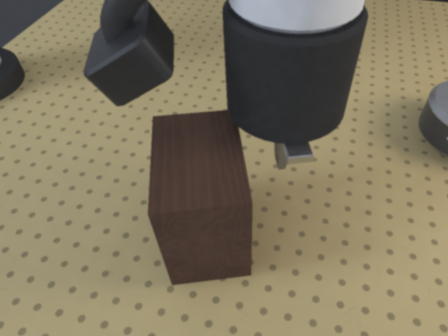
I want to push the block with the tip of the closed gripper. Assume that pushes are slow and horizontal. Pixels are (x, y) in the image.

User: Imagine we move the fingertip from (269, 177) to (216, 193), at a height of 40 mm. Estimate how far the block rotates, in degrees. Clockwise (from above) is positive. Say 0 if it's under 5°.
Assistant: 0
